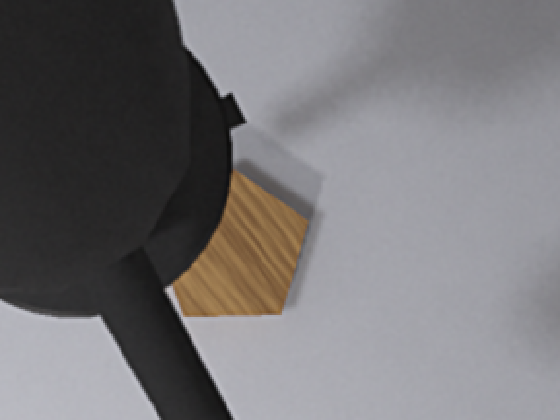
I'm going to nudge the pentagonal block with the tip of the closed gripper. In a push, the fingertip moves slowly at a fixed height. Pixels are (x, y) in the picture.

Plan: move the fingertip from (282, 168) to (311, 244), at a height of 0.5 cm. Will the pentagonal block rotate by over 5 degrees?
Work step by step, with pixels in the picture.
In the picture, it goes mostly down.
The center of mass is at (230, 248).
The push's line passes right of the center of mass.
Pushing down, right of the center of mass, turns it clockwise.
Answer: Yes.
